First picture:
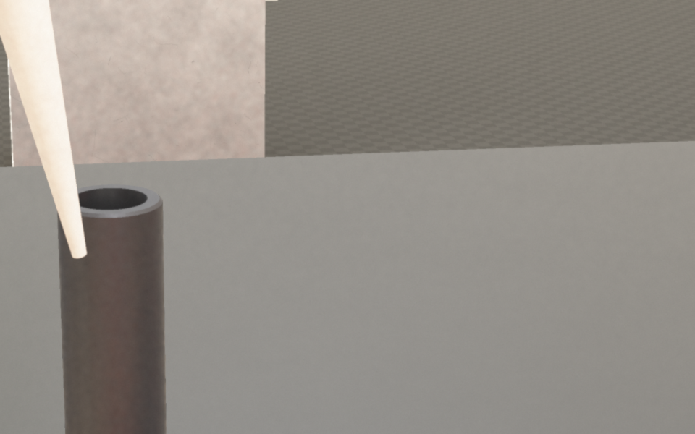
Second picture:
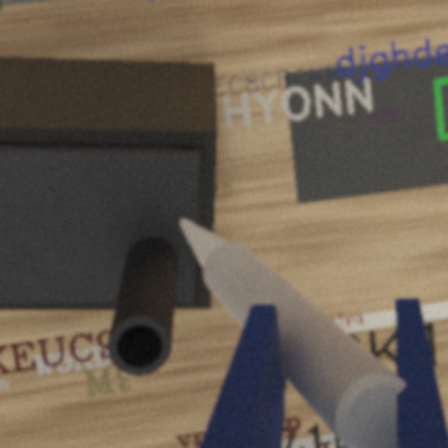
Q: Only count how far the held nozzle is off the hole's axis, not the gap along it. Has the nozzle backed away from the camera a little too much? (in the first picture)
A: No

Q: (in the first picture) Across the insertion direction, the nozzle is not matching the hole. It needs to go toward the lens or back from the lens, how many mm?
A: Back from the lens, 29.0 mm.

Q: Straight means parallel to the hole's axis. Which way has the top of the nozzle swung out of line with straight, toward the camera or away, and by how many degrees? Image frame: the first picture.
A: Toward the camera, 8°

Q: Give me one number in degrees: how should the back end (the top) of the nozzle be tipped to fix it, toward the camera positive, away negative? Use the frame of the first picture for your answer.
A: -8°

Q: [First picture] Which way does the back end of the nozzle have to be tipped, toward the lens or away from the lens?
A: Away from the lens

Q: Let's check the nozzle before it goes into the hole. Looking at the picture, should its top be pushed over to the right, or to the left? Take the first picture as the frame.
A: Right

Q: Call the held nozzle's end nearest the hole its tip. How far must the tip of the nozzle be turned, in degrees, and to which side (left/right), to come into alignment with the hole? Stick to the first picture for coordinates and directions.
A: 10 degrees, left

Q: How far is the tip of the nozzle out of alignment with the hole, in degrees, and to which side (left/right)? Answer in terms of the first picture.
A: 10 degrees, right

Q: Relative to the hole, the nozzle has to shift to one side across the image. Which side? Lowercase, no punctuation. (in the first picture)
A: right
